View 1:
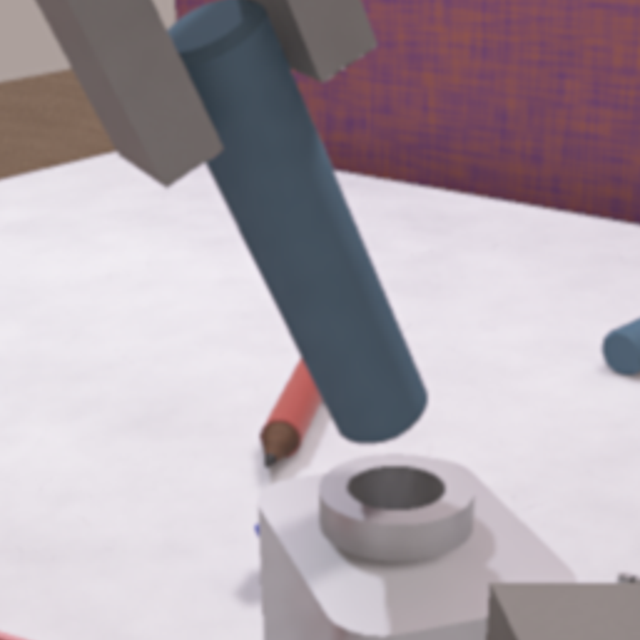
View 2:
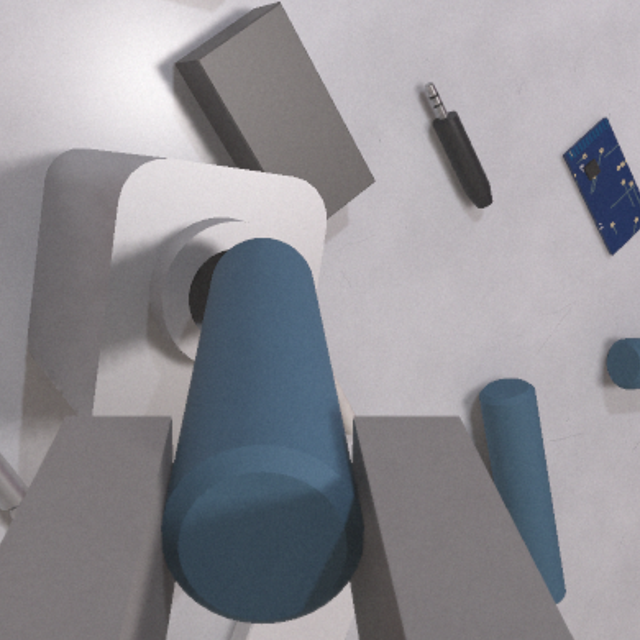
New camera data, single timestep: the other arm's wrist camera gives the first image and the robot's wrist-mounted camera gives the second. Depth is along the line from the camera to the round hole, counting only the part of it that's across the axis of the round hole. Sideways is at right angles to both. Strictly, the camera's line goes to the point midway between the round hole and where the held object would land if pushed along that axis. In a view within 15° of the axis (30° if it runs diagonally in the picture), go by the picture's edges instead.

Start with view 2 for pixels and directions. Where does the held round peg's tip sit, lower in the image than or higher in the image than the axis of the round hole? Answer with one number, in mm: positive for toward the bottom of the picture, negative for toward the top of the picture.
-5
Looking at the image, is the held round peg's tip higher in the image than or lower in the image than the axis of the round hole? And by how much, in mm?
Higher, 5 mm
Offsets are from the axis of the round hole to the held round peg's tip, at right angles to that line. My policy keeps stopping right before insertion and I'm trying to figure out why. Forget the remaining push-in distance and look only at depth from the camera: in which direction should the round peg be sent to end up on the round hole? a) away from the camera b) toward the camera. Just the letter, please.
a
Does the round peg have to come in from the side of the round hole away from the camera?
No
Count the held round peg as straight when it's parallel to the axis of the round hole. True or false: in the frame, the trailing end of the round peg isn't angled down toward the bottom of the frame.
False
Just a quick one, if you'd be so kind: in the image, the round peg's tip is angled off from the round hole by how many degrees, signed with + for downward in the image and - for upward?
-15°
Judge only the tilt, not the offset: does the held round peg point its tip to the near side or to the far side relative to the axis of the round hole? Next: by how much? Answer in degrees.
Far side, 21°
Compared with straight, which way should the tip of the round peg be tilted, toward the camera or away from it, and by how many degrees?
Toward the camera, 21°
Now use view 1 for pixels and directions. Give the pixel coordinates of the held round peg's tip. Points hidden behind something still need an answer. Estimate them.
[384, 415]
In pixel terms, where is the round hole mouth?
[396, 487]
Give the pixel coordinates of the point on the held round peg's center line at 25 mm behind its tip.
[345, 330]
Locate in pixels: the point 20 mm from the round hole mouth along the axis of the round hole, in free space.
[396, 403]
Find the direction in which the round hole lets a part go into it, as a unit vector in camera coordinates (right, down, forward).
[0.05, 0.92, 0.40]
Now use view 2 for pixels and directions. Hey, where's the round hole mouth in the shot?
[233, 296]
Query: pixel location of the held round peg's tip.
[262, 285]
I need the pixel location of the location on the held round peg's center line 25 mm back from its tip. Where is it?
[262, 323]
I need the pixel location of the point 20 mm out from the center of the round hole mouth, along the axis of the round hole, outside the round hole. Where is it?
[272, 314]
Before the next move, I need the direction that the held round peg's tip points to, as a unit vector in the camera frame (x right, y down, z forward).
[0.00, -0.29, 0.96]
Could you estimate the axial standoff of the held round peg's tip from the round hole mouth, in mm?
15 mm
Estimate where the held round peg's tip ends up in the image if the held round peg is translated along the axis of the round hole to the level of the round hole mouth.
[233, 273]
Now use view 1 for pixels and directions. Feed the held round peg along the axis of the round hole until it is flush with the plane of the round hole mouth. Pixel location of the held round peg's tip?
[384, 477]
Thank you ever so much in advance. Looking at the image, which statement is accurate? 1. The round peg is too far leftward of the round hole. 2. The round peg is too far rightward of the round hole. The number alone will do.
1
